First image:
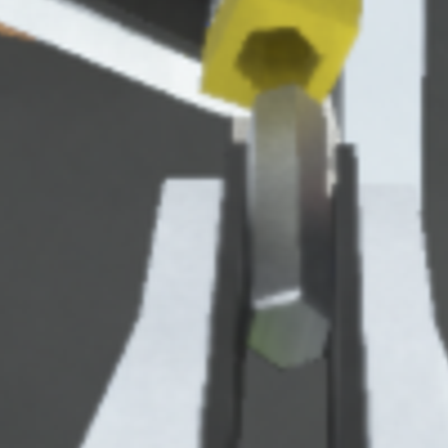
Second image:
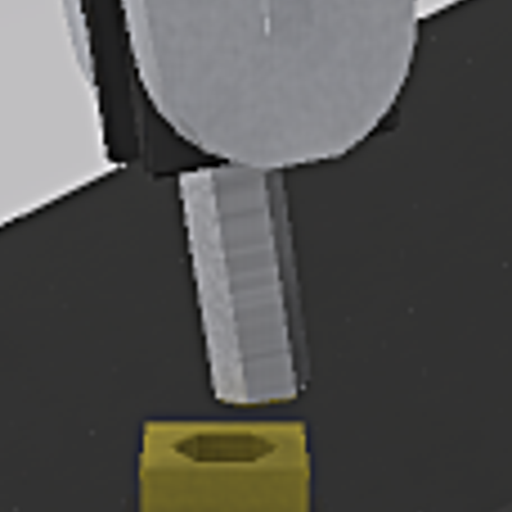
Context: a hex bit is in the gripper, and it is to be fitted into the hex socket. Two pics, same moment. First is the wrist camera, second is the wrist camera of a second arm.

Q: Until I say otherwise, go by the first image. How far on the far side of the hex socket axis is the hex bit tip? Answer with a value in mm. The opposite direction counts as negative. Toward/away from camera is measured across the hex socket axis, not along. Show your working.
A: The first image: leading end at [286, 117], hex socket at [278, 62]
The second image: leading end at [264, 394], hex socket at [224, 445]
Let g be the gap along the axis, d the offset away from the first image's camera, and s the offset to the right in the first image
s ≈ 1.1 mm
In the first image it looks 4.6 mm out along the axis: 0.57 g + 0.82 d - 0.01 s = 4.6
In the second image it looks 3.7 mm out along the axis: 0.95 g + 0.09 d + 0.29 s = 3.7
Solving: g = 3.2 mm, d = 3.4 mm
Final answer: 3.4
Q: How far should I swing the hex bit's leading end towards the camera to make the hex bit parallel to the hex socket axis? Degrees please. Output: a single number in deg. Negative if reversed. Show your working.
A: If it were straight, the hex bit would be seen about 36° from end-on
It's seen about 28° from end-on
Its tail end leans 36 - 28 = 8° towards the camera, so its leading end points away from the camera
Final answer: 8
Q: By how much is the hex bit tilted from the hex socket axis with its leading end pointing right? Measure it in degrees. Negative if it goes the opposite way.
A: -3
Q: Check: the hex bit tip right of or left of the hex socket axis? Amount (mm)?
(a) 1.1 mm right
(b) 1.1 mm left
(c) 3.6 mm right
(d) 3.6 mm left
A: a
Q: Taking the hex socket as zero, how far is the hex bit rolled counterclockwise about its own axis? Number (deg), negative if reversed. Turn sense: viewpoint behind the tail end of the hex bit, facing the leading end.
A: 10
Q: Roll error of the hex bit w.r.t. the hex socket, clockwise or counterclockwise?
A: Counterclockwise
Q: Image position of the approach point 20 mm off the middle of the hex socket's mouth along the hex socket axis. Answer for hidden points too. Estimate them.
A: [263, 209]
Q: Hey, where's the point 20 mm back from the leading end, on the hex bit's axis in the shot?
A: [287, 239]
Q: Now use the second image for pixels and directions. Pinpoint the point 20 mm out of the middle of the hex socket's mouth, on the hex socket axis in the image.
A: [224, 157]
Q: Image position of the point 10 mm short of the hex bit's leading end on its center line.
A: [243, 255]
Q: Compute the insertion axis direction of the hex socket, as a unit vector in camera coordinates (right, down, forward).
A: [0.00, 0.92, 0.40]
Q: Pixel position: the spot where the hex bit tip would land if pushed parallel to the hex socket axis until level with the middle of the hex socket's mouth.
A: [264, 436]
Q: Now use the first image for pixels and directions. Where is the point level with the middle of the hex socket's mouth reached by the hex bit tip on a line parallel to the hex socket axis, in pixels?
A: [288, 95]
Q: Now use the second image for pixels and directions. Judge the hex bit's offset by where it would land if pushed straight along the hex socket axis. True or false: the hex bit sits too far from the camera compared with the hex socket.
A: True
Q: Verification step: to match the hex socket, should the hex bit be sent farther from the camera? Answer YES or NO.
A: NO
